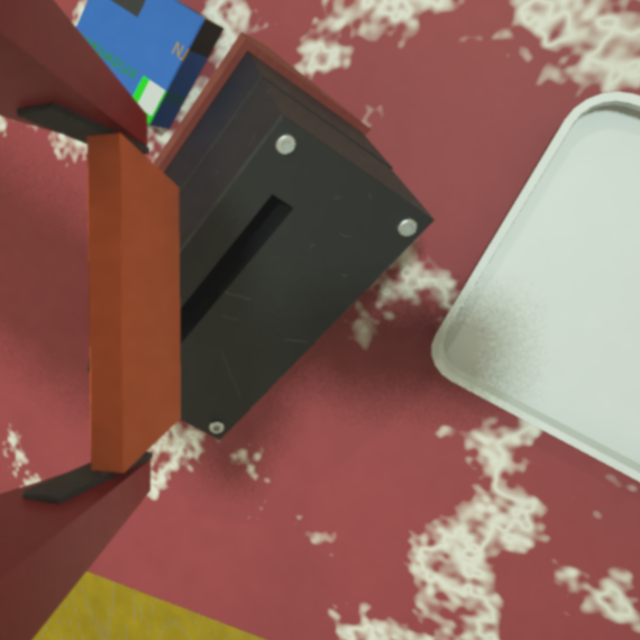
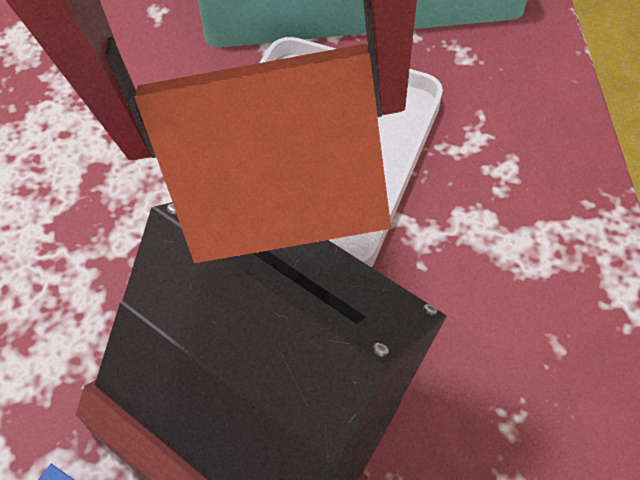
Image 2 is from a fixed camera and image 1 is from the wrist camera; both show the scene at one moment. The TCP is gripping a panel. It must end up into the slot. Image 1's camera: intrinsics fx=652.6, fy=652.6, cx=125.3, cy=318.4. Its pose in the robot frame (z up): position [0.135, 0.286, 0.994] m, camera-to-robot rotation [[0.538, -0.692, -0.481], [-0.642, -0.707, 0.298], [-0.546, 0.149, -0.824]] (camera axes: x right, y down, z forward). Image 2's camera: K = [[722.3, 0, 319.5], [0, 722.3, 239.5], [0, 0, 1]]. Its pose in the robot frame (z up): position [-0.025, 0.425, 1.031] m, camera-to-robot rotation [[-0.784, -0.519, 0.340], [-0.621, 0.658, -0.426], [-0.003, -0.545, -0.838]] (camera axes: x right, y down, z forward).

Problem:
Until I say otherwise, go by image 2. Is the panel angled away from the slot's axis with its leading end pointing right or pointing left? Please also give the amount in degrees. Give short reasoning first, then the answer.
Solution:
Leading end at (291, 240)
50 mm back along its center line: (258, 98)
If it were straight, that would be at (352, 93)
The difference has a component of 82.7 px left
At about 3.61 px/mm, that's 82.7 / 3.61 = 22.9 mm
Its tail end leans asin(22.9 / 50) = 27° that way, so its leading end points right
Final answer: 27 degrees right

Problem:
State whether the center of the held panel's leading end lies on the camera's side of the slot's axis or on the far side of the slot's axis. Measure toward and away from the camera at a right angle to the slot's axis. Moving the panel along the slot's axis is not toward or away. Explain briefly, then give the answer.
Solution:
Image 2: leading end at (291, 240), slot at (286, 269)
Image 1: leading end at (168, 303), slot at (214, 285)
Let g be the gap along the axis, d the offset away from image 2's camera, and s the offset to the right in image 2
s ≈ -2.0 mm
In image 2 it looks 9.3 mm out along the axis: 0.88 g + 0.47 d = 9.3
In image 1 it looks -12.9 mm across the axis (right is positive): 0.95 d - 0.33 s = -12.9
Solving: g = 18.2 mm, d = -14.3 mm
Final answer: camera's side

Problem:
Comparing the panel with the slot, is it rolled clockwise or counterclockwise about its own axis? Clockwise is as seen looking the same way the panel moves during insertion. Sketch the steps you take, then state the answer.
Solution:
Across its leading end, its midline runs from (195, 257) to (389, 223)
Matched to the slot, that would run from (217, 217) to (377, 266)
So it's rolled about 38° counterclockwise
Final answer: counterclockwise

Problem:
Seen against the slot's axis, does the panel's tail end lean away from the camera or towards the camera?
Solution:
towards

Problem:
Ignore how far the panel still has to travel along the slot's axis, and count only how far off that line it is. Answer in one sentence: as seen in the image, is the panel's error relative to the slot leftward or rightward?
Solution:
Its error is leftward.

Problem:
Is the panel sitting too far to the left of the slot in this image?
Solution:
Yes
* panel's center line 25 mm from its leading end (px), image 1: (147, 303)
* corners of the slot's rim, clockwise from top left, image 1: (272, 193), (294, 208), (165, 362), (145, 351)
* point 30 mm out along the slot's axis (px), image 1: (221, 342)
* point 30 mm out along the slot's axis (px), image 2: (317, 194)
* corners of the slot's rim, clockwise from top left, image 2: (210, 225), (223, 221), (366, 316), (356, 324)
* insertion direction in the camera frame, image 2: [-0.36, 0.83, 0.42]
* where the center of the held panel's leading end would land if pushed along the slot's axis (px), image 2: (272, 286)
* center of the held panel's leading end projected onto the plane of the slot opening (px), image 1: (168, 271)
